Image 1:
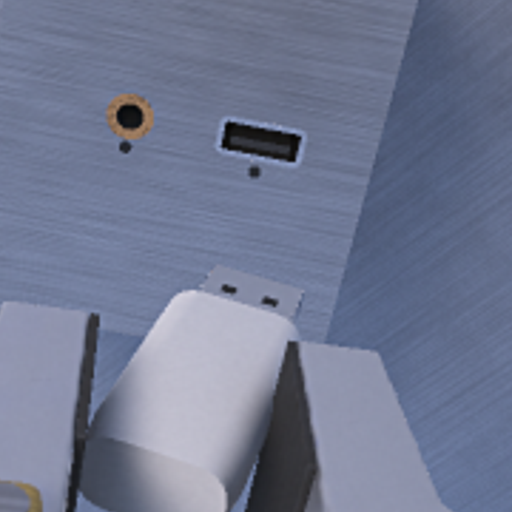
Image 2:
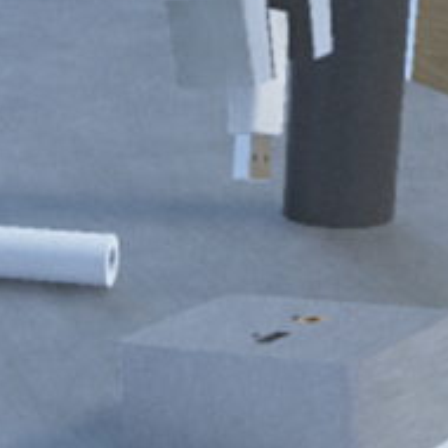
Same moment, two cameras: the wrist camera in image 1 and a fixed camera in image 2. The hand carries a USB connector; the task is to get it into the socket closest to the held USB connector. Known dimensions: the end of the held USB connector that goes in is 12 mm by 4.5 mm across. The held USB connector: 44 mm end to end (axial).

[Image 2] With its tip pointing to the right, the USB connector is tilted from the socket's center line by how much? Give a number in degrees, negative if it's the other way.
-6
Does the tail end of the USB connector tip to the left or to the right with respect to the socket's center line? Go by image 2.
right
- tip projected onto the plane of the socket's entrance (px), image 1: (269, 161)
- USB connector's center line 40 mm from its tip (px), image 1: (160, 467)
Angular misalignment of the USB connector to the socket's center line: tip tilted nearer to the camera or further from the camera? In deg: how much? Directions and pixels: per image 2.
nearer, 10 degrees
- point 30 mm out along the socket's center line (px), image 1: (251, 222)
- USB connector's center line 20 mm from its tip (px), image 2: (256, 103)
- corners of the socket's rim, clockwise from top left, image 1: (225, 120), (301, 135), (295, 163), (220, 148)
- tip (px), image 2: (252, 179)
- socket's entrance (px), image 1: (260, 142)
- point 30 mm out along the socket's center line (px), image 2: (267, 228)
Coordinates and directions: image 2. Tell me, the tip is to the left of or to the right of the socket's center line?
left
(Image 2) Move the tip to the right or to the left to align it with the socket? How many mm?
right, 3.6 mm
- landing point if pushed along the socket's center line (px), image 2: (258, 338)
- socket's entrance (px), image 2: (272, 337)
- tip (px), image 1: (256, 291)
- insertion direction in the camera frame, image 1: [0.11, -0.51, 0.86]
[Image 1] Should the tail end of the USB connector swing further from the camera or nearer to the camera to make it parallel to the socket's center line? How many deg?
further, 1 degree
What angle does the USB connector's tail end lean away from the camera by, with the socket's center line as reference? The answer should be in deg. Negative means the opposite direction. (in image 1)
-1
